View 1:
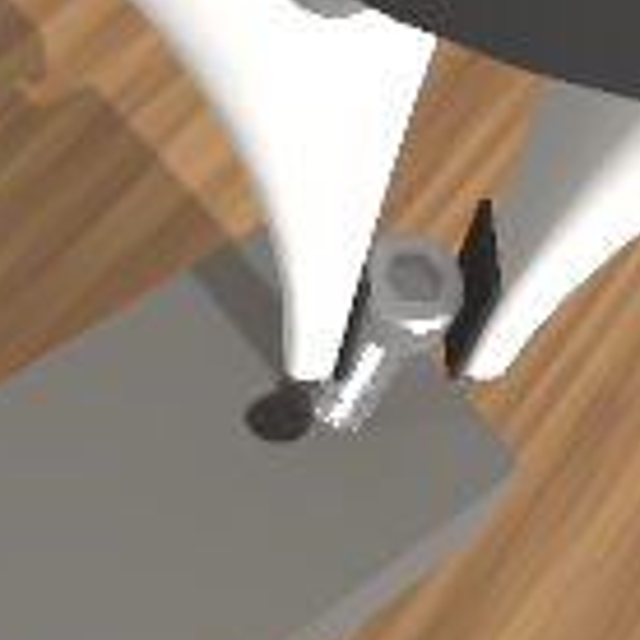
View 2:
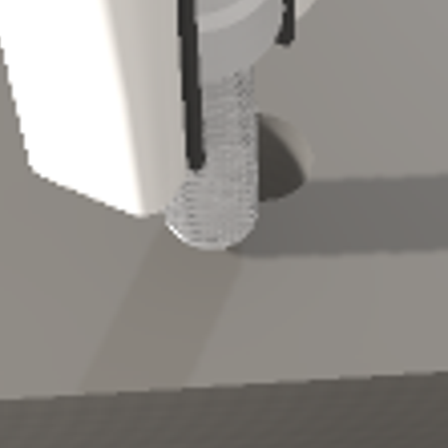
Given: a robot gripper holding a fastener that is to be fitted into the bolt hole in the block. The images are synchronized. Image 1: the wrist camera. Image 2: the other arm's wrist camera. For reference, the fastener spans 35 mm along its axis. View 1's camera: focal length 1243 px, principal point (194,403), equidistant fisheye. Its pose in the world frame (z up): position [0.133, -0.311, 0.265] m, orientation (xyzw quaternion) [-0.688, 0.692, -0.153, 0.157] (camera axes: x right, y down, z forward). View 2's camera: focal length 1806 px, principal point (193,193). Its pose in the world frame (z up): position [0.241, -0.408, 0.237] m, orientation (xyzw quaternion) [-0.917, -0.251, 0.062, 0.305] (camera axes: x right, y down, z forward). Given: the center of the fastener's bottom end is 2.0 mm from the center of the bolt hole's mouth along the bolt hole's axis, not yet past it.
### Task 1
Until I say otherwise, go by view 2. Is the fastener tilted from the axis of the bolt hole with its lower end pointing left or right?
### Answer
Right
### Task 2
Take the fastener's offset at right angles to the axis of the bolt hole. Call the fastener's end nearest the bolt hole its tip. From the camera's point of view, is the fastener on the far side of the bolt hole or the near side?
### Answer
The near side
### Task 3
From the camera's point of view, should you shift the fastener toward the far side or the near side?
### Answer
The far side
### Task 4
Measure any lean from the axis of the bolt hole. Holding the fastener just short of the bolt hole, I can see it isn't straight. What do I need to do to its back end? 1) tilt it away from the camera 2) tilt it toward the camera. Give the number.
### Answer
1
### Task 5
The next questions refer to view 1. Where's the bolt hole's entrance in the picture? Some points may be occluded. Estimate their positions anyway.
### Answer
(278,411)
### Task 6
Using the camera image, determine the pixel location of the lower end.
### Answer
(340,404)
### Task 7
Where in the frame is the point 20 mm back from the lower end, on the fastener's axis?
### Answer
(379,337)
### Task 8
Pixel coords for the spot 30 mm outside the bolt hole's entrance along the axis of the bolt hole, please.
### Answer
(292,298)
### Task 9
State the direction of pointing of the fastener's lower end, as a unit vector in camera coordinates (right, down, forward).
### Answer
[-0.13, 0.40, 0.91]
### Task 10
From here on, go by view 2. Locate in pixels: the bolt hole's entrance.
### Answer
(257,156)
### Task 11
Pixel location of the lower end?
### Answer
(211,209)
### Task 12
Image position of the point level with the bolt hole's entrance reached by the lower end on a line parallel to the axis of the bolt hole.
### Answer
(210,223)
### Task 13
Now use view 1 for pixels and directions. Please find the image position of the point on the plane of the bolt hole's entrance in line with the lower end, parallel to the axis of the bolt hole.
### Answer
(339,410)
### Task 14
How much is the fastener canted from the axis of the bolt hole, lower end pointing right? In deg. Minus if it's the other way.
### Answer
-8
